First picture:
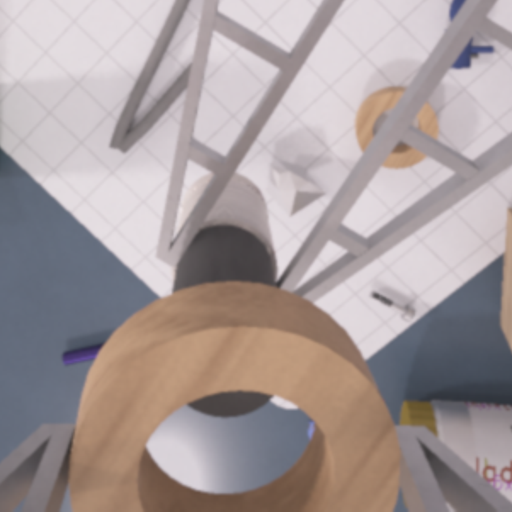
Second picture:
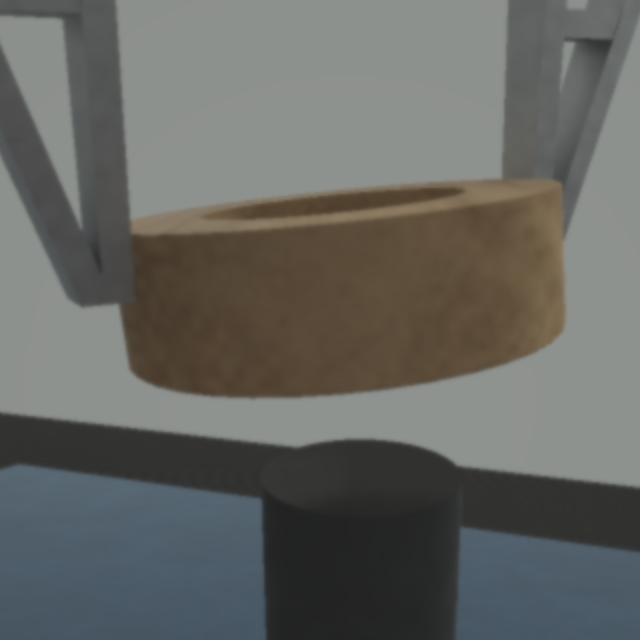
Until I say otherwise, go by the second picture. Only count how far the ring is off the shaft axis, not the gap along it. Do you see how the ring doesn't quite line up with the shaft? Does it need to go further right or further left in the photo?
It needs to go further right.

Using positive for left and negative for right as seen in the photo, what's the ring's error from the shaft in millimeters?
+1.3 mm

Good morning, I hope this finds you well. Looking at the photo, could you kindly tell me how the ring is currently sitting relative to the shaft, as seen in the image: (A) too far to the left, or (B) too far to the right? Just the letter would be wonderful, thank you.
A

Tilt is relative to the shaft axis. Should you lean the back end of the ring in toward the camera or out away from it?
toward

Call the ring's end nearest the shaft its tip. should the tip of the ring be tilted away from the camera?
yes

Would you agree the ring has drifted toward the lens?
No

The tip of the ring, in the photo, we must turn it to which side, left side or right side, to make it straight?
left
